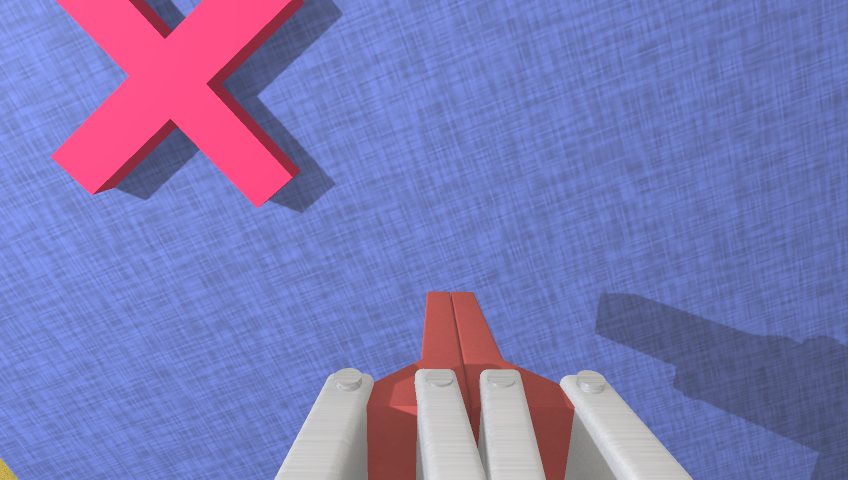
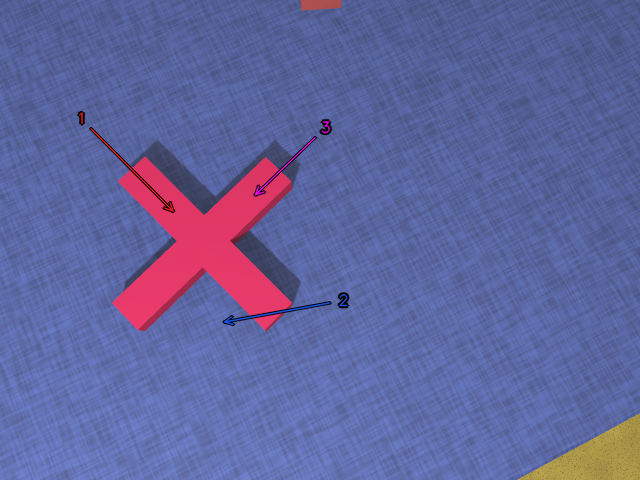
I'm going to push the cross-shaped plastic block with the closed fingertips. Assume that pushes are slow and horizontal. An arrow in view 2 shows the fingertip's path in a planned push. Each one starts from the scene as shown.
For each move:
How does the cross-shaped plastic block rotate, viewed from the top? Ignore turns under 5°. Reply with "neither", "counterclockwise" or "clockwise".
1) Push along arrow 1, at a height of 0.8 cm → neither
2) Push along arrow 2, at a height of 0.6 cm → clockwise
